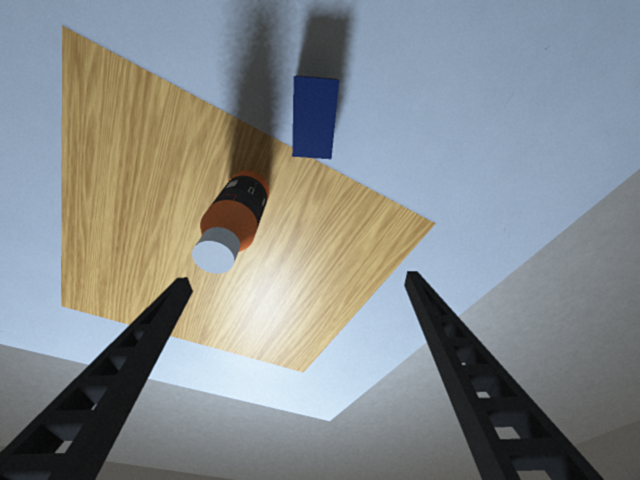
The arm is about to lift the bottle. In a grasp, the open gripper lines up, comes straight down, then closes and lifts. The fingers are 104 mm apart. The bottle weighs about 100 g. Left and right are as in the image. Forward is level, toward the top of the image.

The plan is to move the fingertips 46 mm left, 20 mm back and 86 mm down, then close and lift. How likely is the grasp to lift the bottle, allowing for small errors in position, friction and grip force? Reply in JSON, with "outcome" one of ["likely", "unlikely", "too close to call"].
{"outcome": "likely"}
